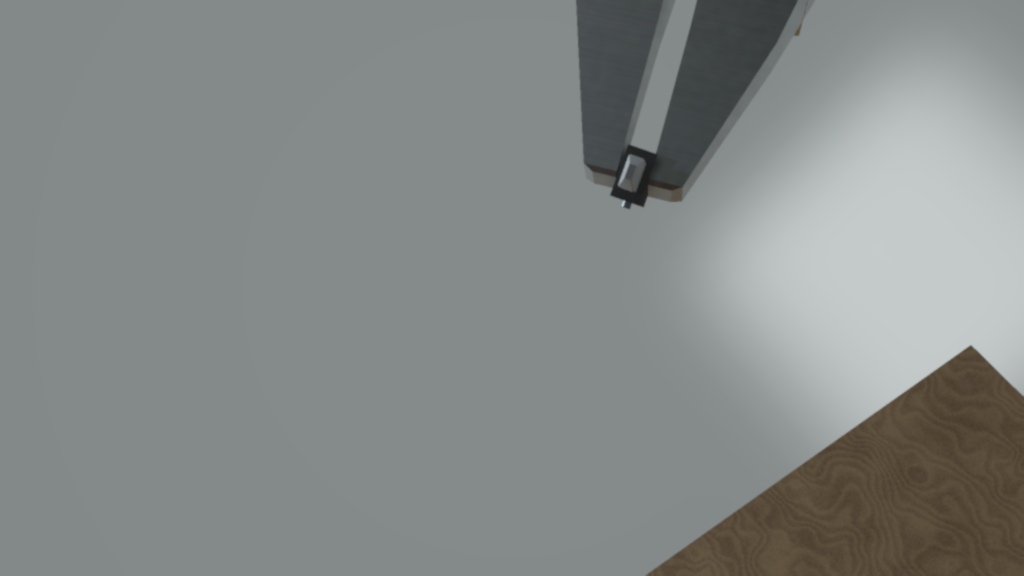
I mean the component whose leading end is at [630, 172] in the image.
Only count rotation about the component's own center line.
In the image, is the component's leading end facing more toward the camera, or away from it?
Toward
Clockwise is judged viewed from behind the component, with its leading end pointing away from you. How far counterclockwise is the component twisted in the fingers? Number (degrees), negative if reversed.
6
